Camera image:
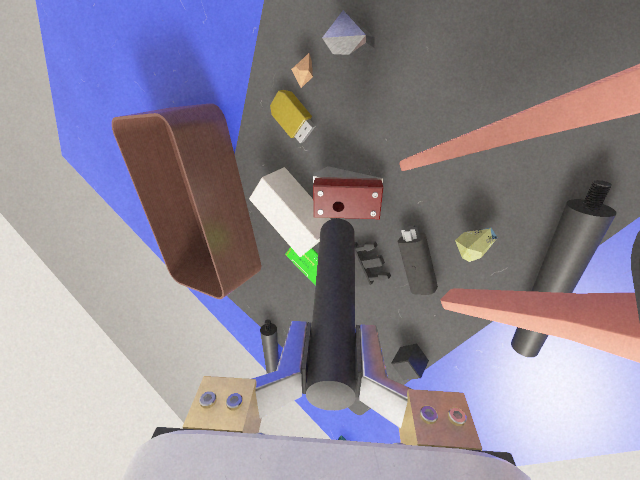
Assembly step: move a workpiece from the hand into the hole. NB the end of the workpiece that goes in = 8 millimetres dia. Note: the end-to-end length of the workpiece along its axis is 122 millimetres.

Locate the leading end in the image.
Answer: (337, 223)

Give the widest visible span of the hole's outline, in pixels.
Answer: 12

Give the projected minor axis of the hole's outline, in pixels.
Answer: 11

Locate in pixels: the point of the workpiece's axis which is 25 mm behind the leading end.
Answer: (336, 243)

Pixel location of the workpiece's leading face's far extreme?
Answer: (337, 228)

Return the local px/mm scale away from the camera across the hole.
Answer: 1.2

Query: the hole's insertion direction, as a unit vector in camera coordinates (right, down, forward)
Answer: [0.07, -0.53, 0.85]

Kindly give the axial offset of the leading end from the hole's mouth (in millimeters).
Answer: 29.8

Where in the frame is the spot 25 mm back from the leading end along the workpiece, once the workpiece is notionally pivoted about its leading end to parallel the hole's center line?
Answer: (336, 243)

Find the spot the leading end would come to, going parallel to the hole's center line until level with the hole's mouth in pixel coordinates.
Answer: (338, 203)

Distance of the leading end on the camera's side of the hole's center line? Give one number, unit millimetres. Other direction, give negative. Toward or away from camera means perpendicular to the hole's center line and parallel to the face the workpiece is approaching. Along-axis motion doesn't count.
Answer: +2.6

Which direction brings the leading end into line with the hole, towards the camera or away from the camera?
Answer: away
